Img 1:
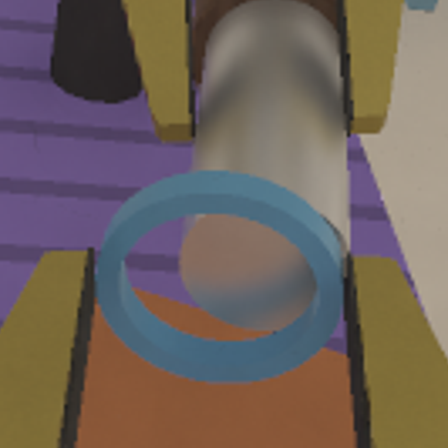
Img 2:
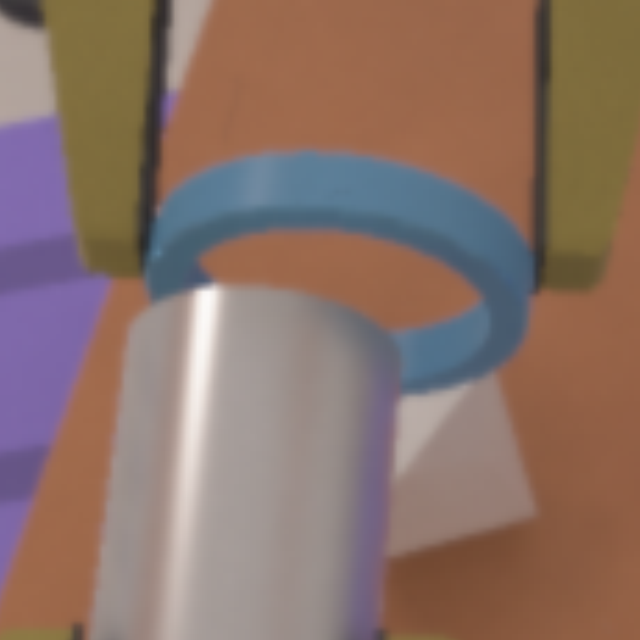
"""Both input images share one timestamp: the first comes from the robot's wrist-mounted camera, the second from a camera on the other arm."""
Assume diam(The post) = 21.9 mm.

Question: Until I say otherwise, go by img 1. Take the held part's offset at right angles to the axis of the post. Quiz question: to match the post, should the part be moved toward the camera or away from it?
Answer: Away from it

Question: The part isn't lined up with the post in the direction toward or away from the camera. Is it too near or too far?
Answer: Too near

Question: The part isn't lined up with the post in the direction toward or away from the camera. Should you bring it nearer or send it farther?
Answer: Farther

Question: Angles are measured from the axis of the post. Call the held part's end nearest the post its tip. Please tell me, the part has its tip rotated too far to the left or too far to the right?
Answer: Too far to the right.

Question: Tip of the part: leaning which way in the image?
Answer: Right

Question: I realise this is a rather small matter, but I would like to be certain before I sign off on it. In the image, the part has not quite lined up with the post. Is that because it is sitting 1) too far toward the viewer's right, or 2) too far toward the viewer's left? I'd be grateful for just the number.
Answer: 2
